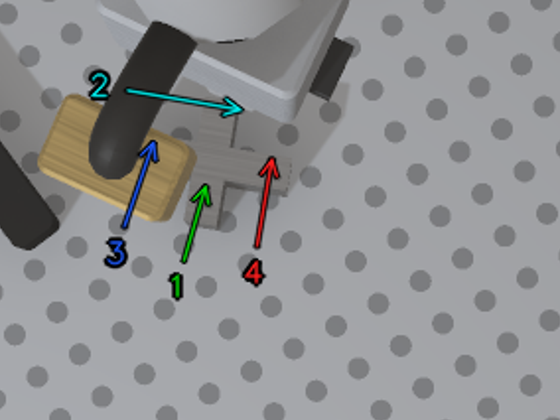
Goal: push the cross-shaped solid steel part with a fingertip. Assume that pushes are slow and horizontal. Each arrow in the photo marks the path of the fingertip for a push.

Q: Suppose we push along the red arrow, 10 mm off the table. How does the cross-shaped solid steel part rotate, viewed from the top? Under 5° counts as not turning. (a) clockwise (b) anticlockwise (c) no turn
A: b
